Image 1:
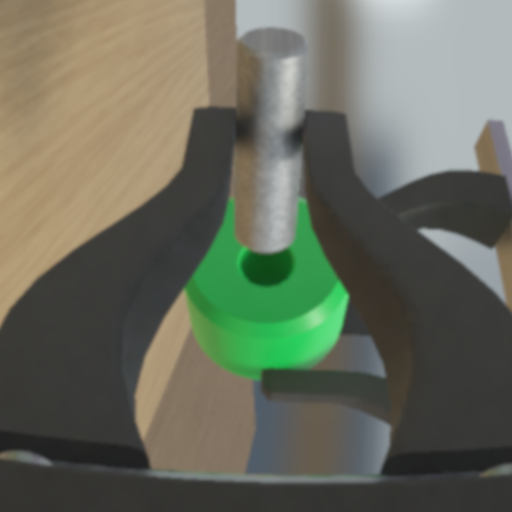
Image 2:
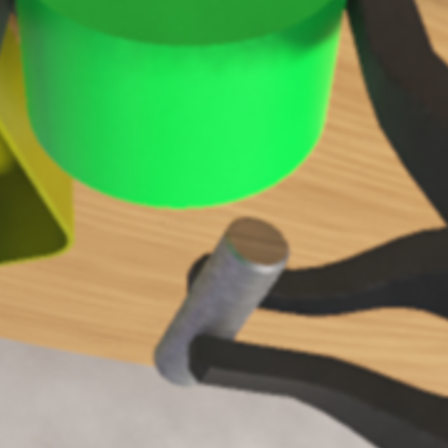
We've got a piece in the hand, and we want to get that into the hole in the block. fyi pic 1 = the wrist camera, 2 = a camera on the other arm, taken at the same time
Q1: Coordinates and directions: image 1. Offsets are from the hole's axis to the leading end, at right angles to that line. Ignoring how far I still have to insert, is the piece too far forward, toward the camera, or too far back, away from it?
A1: It's too far forward.
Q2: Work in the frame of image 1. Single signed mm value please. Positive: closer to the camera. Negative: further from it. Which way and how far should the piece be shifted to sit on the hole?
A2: -11.3
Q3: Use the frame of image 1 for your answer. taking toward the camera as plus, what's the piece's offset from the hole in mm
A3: +11.3 mm
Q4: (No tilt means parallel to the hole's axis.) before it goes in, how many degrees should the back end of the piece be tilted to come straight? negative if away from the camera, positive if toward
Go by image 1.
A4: +17.1°
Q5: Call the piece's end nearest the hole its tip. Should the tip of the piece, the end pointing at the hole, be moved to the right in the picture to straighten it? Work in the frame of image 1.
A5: Yes
